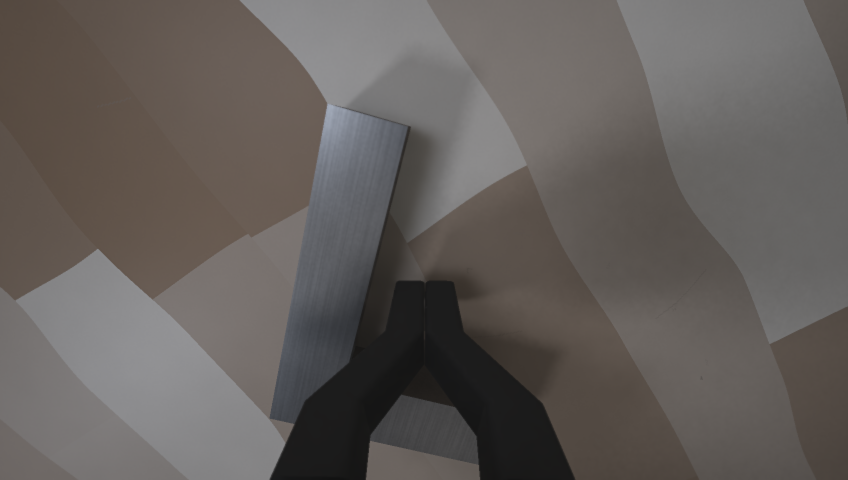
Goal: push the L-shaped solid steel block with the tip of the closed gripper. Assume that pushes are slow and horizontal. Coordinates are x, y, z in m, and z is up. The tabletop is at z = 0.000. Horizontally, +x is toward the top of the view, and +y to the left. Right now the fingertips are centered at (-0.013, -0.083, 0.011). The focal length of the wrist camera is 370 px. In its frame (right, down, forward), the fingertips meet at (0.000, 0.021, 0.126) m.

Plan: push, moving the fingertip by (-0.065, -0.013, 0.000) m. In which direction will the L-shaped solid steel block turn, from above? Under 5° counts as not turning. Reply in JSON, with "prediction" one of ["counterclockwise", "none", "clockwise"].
{"prediction": "clockwise"}

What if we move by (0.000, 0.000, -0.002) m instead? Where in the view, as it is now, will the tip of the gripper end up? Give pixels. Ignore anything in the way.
(424, 298)

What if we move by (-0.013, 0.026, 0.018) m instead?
(339, 365)

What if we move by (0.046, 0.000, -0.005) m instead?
(425, 164)
